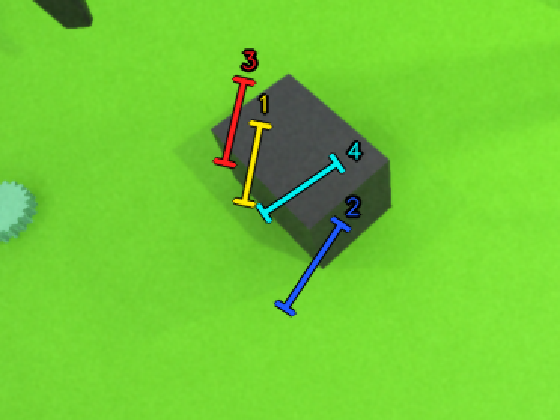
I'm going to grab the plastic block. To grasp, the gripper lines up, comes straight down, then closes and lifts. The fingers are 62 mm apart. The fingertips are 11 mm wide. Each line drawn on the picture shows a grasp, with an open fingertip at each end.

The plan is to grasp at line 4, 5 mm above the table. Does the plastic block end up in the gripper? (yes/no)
no
